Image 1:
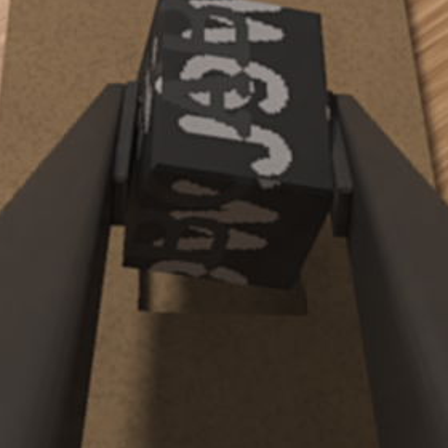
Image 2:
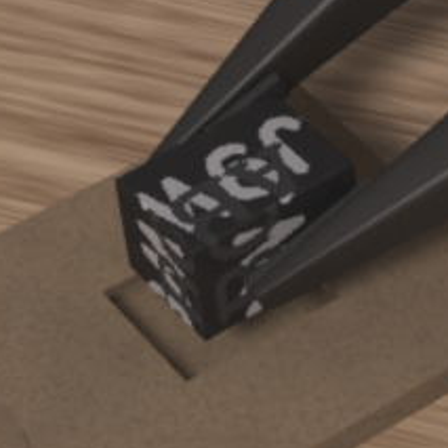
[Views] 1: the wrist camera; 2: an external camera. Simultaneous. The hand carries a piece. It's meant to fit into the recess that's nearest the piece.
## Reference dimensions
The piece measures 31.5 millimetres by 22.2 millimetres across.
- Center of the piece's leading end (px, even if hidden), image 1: (207, 184)
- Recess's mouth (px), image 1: (219, 210)
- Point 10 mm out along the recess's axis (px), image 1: (227, 172)
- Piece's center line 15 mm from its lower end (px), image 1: (232, 113)
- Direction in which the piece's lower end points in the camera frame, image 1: [-0.20, 0.69, 0.69]
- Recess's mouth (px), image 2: (221, 294)
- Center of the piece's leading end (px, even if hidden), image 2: (245, 260)
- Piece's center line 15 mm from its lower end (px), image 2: (236, 196)
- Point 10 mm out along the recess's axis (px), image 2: (225, 254)
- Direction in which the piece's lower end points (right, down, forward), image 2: [0.17, 0.74, 0.65]
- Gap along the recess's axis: 10.0 mm
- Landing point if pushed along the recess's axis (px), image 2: (241, 299)
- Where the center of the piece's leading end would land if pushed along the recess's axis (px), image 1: (200, 221)

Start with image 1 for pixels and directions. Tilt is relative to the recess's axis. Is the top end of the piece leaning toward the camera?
No

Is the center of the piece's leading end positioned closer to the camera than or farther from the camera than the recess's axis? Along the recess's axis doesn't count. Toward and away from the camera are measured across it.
Closer

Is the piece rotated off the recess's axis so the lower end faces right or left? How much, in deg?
6 degrees left

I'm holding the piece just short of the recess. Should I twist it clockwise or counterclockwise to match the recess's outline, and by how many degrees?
Counterclockwise, 3 degrees.

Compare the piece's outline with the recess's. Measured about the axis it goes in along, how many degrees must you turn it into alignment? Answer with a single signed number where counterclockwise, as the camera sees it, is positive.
+3 degrees

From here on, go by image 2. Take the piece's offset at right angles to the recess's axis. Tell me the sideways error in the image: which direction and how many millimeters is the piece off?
Right, 3.4 mm
